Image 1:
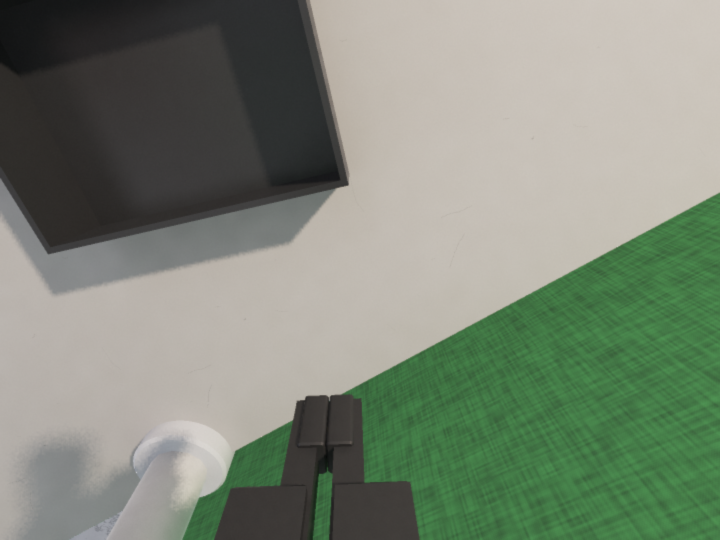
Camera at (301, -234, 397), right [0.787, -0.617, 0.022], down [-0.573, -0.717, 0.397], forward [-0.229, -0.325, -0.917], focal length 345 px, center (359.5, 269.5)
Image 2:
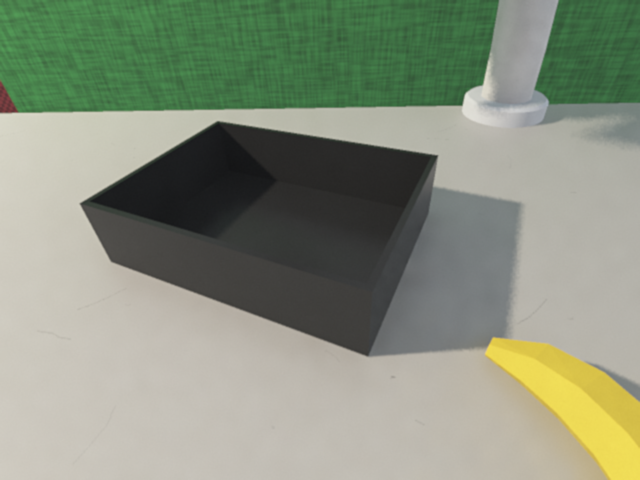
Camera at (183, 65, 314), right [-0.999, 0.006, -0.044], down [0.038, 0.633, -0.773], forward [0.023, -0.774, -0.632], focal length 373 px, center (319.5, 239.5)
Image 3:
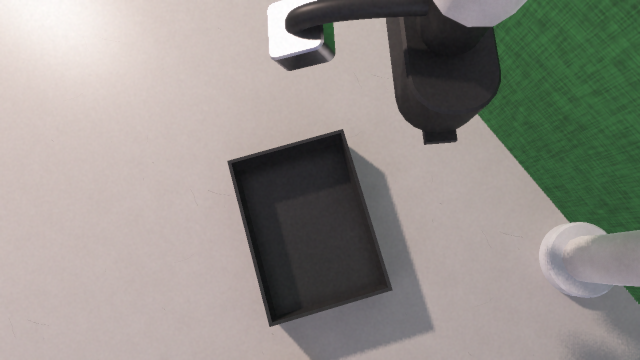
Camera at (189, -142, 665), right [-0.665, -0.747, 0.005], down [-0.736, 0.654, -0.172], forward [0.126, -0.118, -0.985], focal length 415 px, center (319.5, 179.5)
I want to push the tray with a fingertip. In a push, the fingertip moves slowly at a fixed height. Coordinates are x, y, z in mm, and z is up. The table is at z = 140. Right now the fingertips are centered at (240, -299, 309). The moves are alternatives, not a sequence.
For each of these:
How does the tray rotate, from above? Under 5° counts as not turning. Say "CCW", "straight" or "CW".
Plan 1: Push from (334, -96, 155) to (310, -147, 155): CW
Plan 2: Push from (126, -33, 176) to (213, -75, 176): CW
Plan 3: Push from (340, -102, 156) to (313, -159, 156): CW
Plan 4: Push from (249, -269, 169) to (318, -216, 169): CCW
